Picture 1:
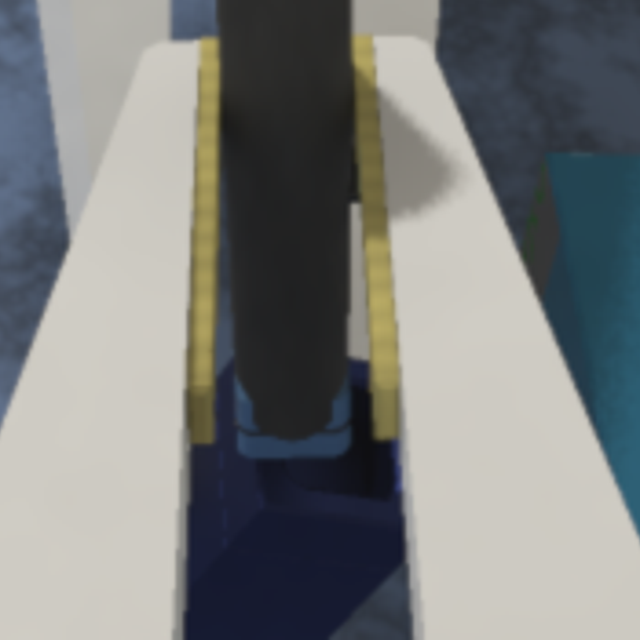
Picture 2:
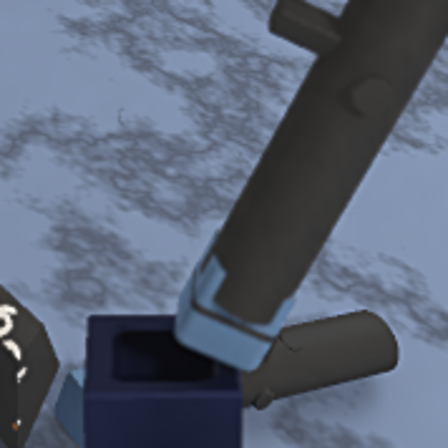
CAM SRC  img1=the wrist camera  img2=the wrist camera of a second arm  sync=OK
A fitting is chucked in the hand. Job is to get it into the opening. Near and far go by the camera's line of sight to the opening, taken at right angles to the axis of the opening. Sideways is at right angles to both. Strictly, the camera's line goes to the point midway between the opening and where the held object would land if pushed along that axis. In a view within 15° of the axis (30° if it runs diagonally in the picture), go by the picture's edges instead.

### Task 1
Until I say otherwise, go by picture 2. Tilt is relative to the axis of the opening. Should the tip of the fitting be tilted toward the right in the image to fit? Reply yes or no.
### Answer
yes

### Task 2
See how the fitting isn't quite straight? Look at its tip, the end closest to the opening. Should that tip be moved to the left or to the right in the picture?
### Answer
Right

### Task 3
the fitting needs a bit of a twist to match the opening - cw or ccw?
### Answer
ccw

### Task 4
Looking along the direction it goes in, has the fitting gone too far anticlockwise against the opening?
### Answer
No

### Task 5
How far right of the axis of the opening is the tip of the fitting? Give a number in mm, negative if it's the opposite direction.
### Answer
5

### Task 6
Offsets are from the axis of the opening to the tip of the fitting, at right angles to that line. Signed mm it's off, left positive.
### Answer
-5 mm
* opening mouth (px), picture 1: (340, 433)
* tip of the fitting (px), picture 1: (292, 410)
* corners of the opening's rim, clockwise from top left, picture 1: (280, 369), (389, 388), (401, 498), (289, 481)
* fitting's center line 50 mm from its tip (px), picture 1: (284, 21)
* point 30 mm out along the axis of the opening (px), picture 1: (515, 238)
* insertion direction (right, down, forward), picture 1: [-0.44, 0.66, 0.62]
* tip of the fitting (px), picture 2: (215, 334)
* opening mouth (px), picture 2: (162, 351)
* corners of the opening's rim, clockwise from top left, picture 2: (112, 325), (211, 324), (214, 378), (110, 379)
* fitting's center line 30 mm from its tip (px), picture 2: (361, 80)
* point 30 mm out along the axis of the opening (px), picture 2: (159, 70)
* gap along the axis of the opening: 2 mm
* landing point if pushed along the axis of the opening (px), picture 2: (215, 352)
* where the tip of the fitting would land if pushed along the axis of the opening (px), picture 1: (282, 422)

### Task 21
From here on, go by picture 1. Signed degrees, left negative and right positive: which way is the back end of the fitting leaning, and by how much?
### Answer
-20°

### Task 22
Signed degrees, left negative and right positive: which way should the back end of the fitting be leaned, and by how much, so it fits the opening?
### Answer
+20°
